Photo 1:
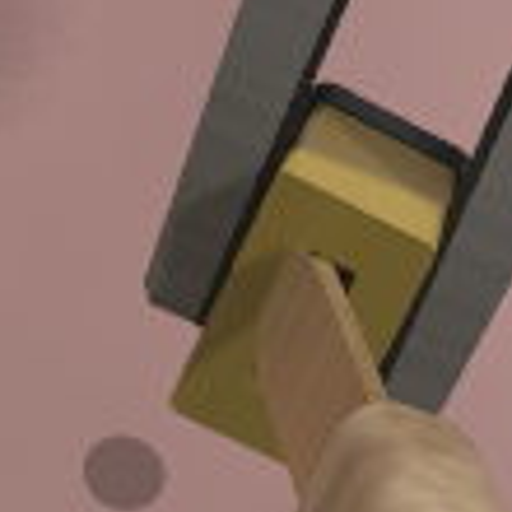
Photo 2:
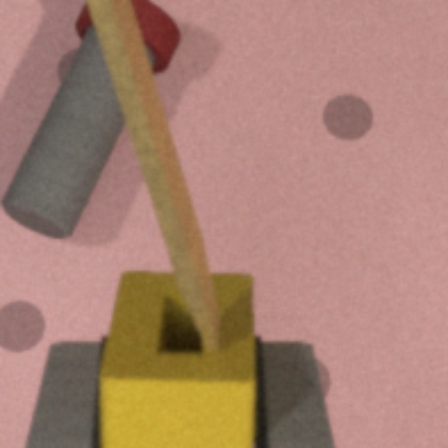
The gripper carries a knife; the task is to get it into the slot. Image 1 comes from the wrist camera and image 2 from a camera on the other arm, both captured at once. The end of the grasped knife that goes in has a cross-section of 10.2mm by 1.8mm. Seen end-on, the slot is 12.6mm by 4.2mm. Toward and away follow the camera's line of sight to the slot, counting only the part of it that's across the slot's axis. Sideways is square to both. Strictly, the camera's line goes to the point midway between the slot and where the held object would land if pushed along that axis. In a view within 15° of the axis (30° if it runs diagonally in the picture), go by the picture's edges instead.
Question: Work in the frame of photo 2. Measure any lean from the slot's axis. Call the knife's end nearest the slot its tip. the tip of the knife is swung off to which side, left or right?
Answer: right

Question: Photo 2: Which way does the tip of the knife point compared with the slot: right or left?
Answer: Right

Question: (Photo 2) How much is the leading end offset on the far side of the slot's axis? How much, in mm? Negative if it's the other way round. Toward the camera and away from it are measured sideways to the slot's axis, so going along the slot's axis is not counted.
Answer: -3.2

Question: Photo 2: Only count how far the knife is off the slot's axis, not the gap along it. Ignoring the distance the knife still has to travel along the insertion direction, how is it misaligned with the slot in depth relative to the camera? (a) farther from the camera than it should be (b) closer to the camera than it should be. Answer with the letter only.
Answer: b
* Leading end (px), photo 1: (280, 279)
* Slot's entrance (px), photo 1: (300, 329)
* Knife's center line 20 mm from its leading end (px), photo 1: (316, 378)
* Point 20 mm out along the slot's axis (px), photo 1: (266, 407)
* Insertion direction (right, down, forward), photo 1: [0.05, -0.42, 0.91]
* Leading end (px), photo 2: (214, 335)
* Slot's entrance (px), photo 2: (182, 321)
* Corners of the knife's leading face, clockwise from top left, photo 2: (210, 321), (219, 319), (218, 349), (209, 351)
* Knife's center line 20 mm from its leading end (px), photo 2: (155, 146)
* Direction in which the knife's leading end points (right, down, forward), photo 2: [0.27, 0.87, 0.40]
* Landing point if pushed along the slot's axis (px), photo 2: (214, 338)
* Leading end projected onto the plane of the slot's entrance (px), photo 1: (280, 277)
